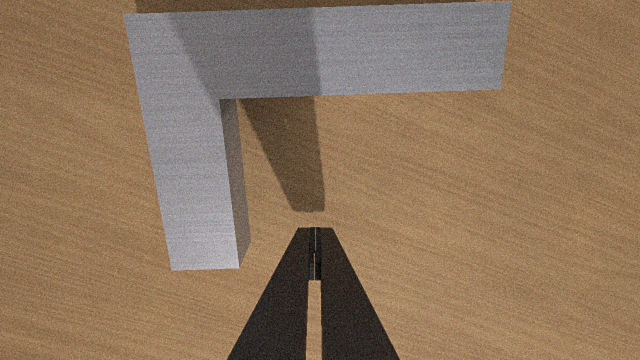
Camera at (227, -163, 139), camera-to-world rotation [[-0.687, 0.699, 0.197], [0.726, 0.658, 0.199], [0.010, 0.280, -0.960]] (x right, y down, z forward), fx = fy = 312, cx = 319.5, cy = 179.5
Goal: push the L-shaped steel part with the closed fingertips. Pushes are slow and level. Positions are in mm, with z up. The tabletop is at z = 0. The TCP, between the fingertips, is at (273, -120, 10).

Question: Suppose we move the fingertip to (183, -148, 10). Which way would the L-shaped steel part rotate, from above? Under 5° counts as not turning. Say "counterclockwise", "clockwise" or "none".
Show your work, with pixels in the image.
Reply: The push goes from (315, 234) to (425, 28).
In the image, it goes mostly up.
The center of mass is at (276, 103).
The push's line passes right of the center of mass.
Pushing up, right of the center of mass, turns it counterclockwise.
Answer: counterclockwise

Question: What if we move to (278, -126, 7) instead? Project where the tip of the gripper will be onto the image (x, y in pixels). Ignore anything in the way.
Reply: (298, 230)

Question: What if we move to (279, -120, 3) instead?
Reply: (307, 235)

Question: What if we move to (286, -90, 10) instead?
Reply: (343, 291)

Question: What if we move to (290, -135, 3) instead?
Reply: (268, 232)

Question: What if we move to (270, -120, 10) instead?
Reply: (320, 229)
